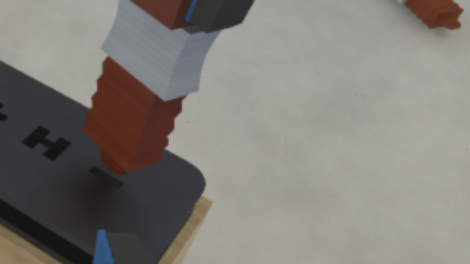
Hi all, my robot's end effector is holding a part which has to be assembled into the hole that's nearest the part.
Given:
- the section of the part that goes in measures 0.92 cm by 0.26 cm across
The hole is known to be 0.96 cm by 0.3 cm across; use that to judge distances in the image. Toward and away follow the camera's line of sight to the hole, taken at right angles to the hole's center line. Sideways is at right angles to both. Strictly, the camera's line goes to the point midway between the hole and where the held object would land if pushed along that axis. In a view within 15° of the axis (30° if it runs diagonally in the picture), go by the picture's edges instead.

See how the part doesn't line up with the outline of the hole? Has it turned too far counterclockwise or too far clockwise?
clockwise
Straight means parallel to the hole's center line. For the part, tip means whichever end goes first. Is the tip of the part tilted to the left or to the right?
The tip is tilted to the right.
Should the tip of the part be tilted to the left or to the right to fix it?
The tip should be tilted to the left.
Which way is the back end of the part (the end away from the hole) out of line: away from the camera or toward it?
Away from the camera
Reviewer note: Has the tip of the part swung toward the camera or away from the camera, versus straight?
The tip has swung 2° toward the camera.
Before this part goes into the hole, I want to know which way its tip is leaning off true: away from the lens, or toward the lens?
Toward the lens
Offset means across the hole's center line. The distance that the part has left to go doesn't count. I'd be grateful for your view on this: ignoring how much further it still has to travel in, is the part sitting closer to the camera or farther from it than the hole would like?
farther
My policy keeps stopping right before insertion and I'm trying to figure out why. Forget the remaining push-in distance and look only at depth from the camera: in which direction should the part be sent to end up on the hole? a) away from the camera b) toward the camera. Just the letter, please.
b
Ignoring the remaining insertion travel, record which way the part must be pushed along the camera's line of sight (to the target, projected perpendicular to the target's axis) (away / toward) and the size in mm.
Toward, 2.1 mm
